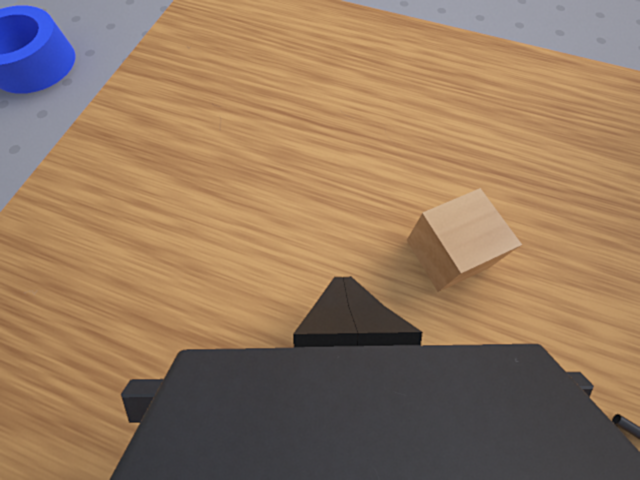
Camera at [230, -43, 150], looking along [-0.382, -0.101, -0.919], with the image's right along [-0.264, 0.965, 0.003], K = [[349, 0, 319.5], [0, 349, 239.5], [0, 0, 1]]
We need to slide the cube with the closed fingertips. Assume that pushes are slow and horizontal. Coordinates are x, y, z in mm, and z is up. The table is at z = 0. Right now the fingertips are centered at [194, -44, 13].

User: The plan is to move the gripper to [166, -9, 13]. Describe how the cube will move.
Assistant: It slides along with almost no turn.
